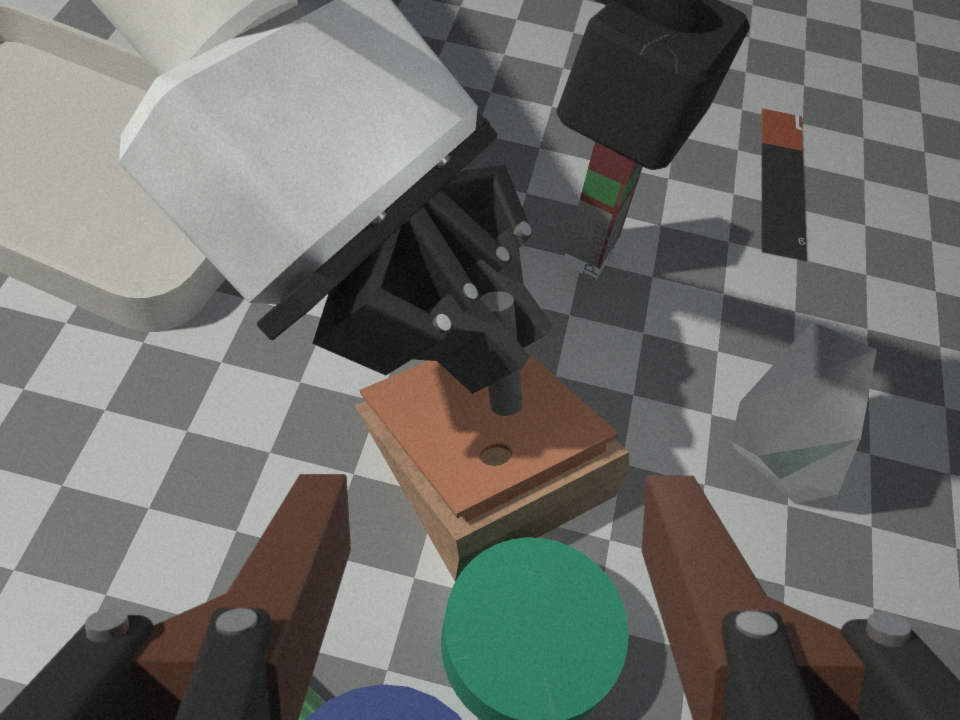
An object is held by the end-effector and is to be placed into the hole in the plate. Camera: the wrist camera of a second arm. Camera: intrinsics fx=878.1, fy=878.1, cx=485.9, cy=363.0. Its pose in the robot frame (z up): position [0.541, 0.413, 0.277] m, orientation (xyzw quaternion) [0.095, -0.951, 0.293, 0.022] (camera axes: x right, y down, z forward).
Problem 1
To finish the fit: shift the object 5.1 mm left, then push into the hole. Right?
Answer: Yes. It's already straight, so go ahead.
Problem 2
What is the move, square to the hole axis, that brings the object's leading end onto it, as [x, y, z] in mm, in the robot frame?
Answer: [4.9, 1.0, -0.9]
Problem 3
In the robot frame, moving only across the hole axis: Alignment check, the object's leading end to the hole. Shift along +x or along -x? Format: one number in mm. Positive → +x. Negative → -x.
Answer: 4.9
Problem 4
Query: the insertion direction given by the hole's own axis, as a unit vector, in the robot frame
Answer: [-0.23, 0.28, -0.93]
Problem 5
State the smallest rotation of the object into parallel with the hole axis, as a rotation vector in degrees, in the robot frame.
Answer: [0, 0, 0]
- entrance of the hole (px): [495, 453]
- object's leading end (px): [506, 405]
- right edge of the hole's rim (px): [511, 451]
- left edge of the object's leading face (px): [490, 406]
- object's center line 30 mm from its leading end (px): [498, 325]
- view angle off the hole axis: 46 degrees
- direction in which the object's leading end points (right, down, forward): [0.09, 0.78, 0.62]
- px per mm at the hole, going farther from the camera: 2.2
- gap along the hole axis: 20.1 mm
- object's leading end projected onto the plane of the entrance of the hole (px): [511, 452]
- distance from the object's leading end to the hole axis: 5.1 mm
